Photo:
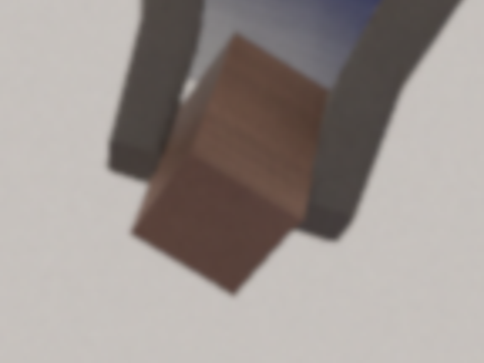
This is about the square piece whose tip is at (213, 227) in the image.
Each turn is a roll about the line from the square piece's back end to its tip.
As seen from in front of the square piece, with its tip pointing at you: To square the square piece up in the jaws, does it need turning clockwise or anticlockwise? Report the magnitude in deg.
17 deg anticlockwise
